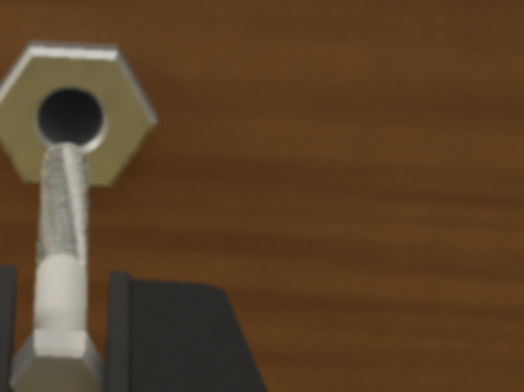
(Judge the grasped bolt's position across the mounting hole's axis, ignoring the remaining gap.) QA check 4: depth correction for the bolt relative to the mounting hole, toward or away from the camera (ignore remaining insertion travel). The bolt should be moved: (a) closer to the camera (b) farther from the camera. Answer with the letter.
b

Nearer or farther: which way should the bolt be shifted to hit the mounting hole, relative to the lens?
Farther

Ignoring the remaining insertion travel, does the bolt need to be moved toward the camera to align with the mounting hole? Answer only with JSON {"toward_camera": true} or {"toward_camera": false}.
{"toward_camera": false}
